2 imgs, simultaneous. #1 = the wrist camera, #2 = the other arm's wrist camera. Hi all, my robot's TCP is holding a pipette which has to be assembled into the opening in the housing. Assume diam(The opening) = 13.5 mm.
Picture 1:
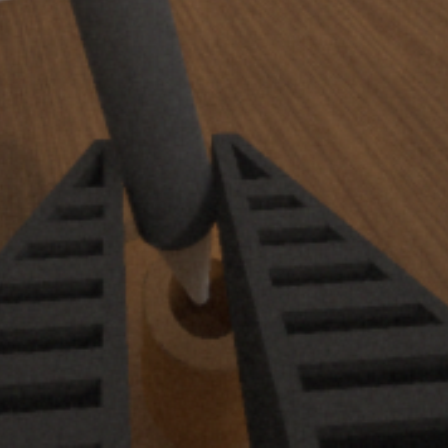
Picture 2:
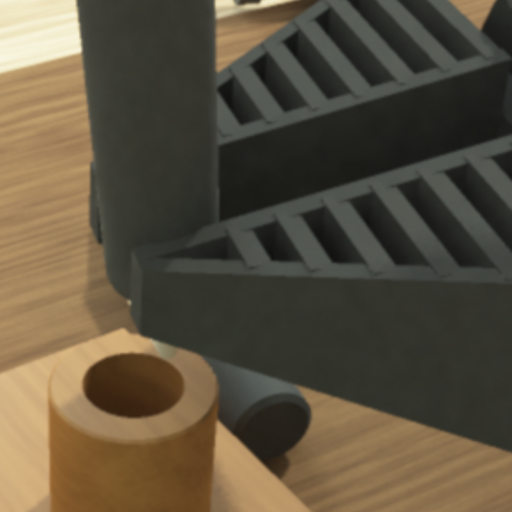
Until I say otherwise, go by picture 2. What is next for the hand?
Tilt the pipette's rear end 4° right and 15° farther from the camera, pivoting on its tip. Move the pipette 4.3 mm left. Then slide it straight in.
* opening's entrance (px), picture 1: (206, 295)
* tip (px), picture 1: (200, 297)
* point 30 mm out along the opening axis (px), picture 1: (214, 168)
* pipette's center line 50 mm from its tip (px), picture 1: (128, 30)
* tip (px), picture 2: (167, 352)
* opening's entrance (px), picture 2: (133, 384)
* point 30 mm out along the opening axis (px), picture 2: (138, 189)
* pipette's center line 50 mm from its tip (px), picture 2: (149, 56)
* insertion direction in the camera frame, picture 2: [0.00, 0.80, 0.60]
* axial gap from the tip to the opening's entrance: 6.1 mm
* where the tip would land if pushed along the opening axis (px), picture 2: (166, 388)
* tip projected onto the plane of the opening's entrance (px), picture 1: (198, 321)
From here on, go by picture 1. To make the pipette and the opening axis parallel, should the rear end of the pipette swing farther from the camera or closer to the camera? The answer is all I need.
closer
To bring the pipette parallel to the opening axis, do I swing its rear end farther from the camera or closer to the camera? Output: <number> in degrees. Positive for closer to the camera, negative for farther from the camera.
5
